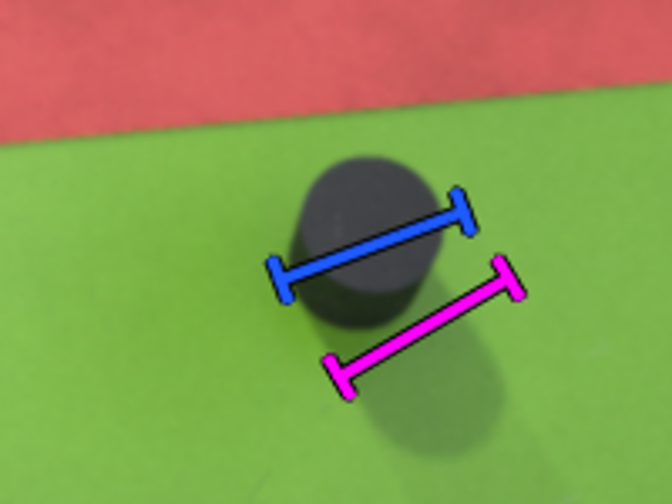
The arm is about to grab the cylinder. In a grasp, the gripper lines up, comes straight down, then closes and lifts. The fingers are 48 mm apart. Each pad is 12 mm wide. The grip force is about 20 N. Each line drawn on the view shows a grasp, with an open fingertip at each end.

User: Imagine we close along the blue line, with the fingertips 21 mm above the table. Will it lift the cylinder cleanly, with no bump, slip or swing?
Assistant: Yes.
